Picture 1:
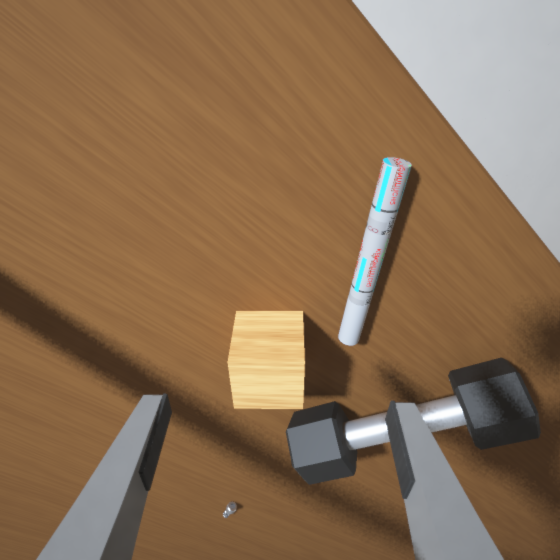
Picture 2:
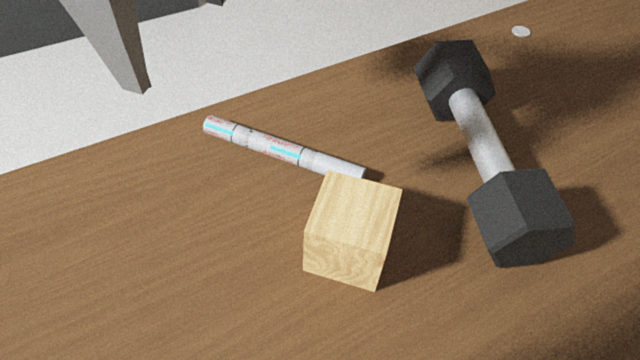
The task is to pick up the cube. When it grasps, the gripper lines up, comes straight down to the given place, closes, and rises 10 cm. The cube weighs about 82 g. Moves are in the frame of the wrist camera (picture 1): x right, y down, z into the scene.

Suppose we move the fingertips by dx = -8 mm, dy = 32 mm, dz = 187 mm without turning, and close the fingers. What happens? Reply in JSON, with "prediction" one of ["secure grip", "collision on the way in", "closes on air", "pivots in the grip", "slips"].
{"prediction": "secure grip"}
